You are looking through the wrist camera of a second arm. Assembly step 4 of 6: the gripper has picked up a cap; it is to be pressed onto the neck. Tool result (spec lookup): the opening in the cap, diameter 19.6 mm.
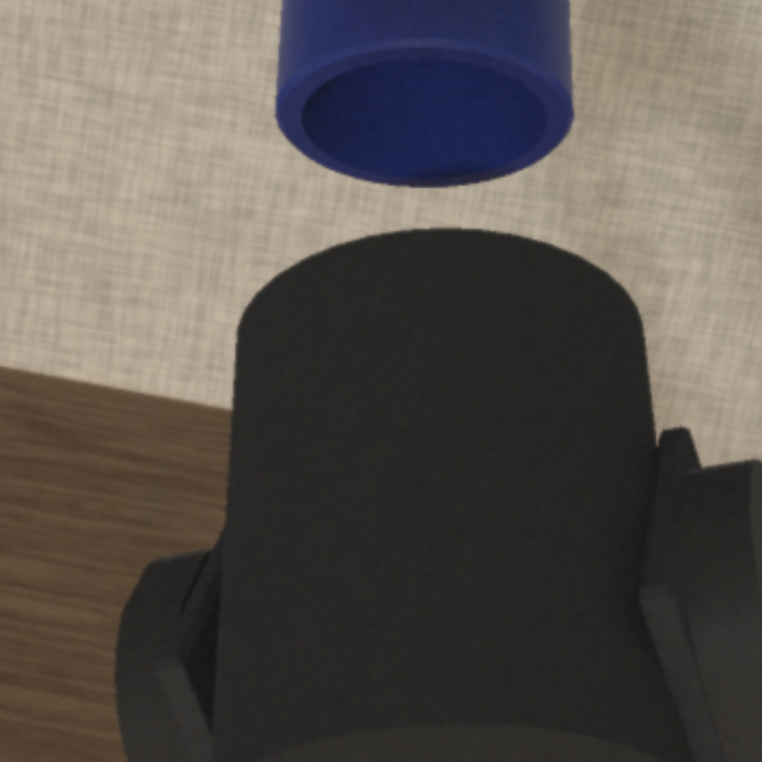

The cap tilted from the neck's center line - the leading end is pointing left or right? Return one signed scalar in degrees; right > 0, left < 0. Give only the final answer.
-1.6
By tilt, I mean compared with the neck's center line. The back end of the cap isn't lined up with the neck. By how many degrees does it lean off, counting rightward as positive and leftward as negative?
+1.6°
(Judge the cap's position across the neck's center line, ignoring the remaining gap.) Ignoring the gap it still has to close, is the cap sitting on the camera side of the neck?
No
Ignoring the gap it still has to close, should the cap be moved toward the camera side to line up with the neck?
Yes
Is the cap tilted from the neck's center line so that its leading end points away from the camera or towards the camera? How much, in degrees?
away, 9.2 degrees
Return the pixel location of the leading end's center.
(439, 342)
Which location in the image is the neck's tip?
(424, 122)
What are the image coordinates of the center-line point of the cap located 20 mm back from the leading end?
(448, 679)
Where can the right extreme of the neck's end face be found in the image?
(573, 123)
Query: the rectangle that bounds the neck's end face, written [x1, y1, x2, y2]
[274, 44, 573, 190]
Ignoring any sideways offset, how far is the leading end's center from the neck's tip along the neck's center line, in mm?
13.0 mm
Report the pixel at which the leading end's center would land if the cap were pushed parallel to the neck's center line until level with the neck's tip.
(440, 146)
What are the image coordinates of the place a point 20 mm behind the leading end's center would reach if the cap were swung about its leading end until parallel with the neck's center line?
(437, 698)
